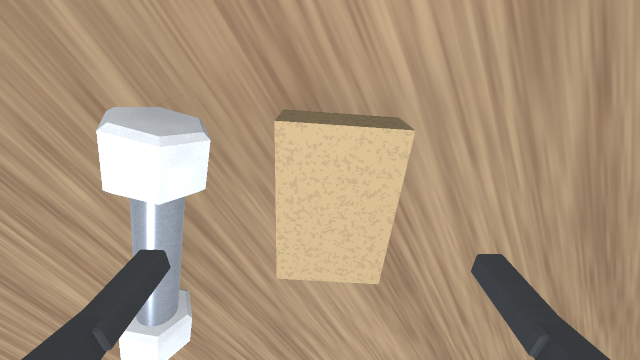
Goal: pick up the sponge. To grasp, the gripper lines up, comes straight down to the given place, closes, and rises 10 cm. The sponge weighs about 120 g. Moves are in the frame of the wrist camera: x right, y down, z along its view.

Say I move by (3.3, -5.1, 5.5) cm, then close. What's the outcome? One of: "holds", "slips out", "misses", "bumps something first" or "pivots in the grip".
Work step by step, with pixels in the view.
Open fingertips: (293, 131) and (471, 133)
Their height above the table: 0.0 cm
Way in: a finger hits the sponge at (285, 154).
Answer: bumps something first

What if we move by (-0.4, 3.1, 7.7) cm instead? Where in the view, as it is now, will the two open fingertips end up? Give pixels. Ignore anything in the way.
(237, 268) and (389, 270)

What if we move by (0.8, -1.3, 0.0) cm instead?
(193, 216) and (497, 220)

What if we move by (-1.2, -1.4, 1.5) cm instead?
(161, 209) and (415, 212)

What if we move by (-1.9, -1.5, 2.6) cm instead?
(162, 203) and (389, 205)

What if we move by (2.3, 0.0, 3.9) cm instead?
(269, 232) and (471, 235)

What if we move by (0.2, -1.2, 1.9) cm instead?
(203, 212) and (446, 215)

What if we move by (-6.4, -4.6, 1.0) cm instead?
(4, 119) and (273, 122)

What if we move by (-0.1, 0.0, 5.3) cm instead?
(228, 226) and (409, 229)
